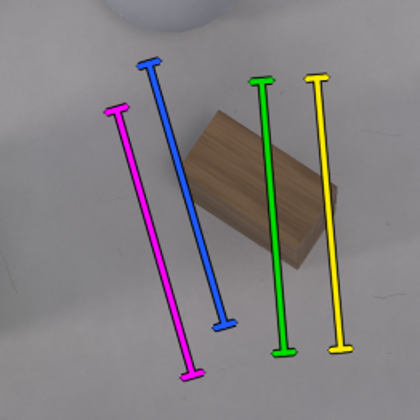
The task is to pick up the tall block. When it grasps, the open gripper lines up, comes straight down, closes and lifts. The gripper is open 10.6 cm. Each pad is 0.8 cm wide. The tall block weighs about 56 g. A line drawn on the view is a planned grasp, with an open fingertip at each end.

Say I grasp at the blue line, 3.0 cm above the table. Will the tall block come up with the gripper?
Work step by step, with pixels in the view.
Open fingertips: (148, 63) and (224, 325)
Way in: clear.
The fingers overlap it by 3.6 cm from their tips.
They meet a corner or a slope.
That's too steep for friction to hold.
Answer: No
